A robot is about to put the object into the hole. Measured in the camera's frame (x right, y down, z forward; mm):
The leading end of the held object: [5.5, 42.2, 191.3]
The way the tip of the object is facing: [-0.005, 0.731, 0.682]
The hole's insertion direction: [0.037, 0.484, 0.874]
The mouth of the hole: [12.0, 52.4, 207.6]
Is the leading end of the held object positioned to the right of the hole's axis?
No
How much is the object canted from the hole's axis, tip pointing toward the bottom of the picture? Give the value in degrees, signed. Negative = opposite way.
18
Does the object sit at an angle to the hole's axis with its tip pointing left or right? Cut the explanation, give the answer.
Left
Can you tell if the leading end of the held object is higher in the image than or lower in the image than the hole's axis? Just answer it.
Higher
